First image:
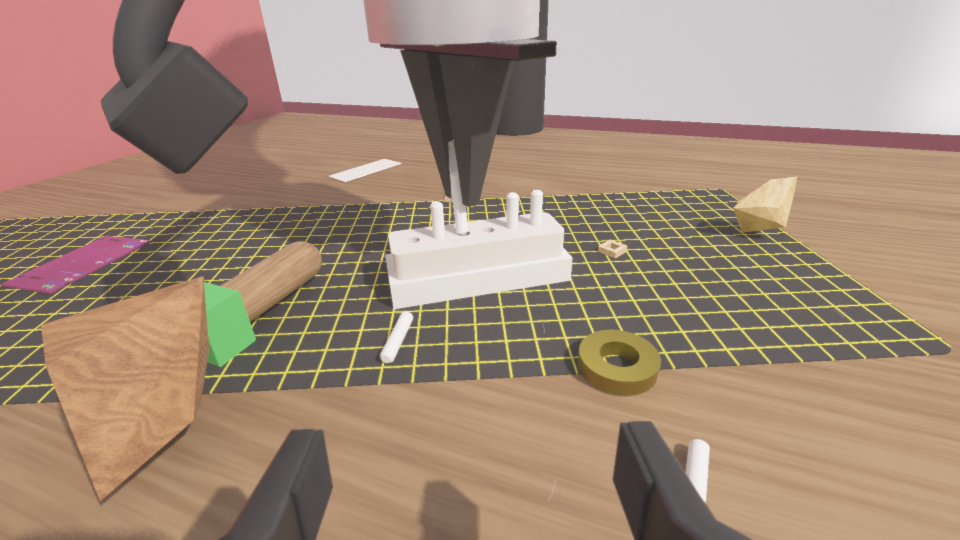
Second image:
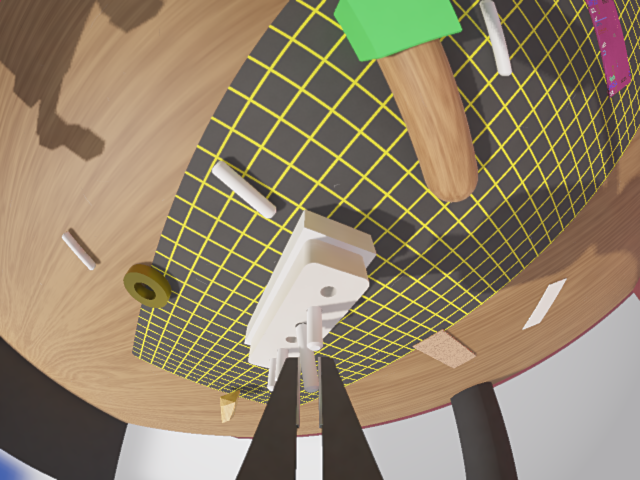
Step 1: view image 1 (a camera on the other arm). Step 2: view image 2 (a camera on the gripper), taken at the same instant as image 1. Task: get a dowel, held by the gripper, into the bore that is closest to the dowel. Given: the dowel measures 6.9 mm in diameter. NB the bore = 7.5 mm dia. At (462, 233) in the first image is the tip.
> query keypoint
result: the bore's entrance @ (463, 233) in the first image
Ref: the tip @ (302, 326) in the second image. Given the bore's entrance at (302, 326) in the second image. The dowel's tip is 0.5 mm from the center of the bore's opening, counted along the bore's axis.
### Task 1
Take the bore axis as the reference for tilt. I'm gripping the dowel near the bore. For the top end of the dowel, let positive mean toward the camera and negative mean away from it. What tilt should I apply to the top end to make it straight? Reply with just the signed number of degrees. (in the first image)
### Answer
8
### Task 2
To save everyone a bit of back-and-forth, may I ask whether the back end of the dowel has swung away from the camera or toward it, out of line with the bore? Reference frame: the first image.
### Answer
Away
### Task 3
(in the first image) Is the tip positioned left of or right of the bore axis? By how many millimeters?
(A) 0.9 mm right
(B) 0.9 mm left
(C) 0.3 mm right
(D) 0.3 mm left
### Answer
B
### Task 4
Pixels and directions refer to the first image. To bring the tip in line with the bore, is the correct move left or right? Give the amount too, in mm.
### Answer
right, 0.9 mm
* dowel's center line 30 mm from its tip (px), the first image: (456, 182)
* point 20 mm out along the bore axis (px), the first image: (462, 201)
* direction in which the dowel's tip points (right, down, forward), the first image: [0.09, 0.92, 0.38]
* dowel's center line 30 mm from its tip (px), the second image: (310, 379)
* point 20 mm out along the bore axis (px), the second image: (301, 360)
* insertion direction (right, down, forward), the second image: [0.00, -0.60, 0.80]
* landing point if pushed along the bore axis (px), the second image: (302, 325)
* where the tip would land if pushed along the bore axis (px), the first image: (462, 233)
